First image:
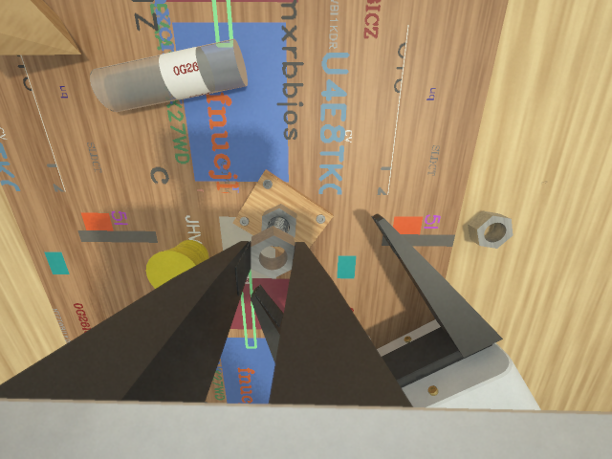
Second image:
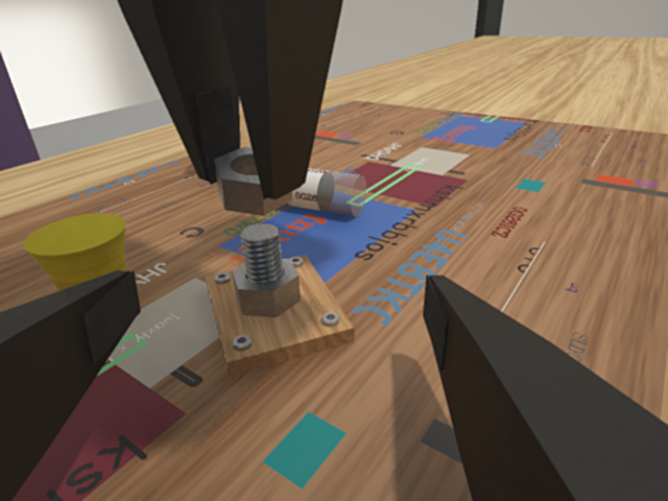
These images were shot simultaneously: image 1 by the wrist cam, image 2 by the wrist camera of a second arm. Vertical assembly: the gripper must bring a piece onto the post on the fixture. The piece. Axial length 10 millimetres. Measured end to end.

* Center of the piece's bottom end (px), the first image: (272, 246)
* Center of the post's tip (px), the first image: (275, 237)
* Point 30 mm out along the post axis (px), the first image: (266, 265)
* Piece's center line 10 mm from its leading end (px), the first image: (273, 257)
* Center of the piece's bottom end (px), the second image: (254, 195)
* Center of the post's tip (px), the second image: (259, 231)
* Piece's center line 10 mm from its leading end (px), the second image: (253, 164)
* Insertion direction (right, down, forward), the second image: [0.03, 0.87, 0.49]
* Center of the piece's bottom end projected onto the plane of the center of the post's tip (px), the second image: (259, 231)
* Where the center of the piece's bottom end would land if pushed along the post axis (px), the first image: (275, 237)
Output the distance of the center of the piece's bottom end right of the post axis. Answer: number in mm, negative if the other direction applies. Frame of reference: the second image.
0.0
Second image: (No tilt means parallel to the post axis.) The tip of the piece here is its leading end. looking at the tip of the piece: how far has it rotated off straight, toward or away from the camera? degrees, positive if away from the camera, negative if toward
+10.3°
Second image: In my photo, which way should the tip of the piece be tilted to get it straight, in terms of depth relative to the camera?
Toward the camera
